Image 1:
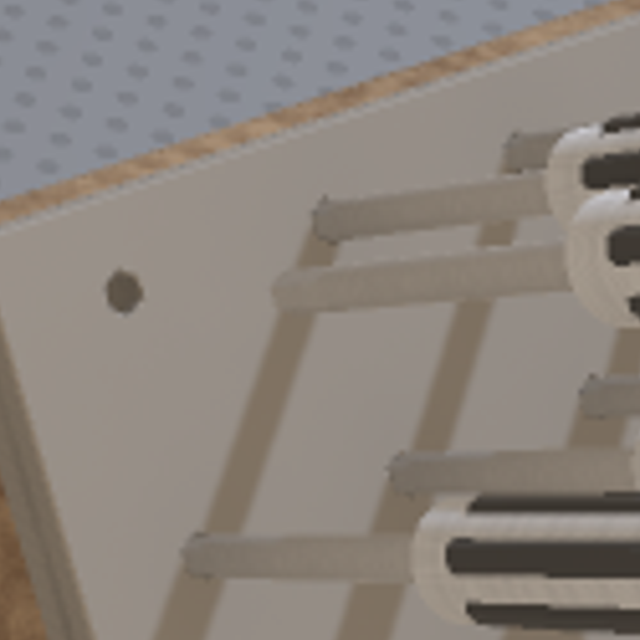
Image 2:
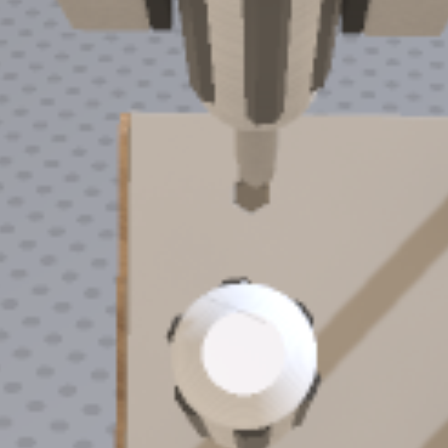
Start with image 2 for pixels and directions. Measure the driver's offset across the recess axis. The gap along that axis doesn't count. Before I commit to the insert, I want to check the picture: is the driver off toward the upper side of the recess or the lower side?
It's off toward the lower side in the picture.
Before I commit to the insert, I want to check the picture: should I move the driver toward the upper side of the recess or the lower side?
Move it toward the upper side in the picture.
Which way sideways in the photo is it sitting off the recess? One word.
right
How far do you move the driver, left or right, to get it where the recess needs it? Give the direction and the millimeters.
0.8 mm left
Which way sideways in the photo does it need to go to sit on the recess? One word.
left
